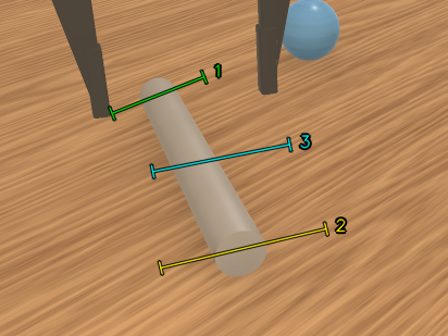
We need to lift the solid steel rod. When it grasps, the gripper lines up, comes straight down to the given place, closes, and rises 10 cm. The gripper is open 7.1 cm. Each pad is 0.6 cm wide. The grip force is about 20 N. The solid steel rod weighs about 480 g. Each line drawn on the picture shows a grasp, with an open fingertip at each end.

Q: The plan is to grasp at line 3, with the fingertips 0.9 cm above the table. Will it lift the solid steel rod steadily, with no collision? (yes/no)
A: yes
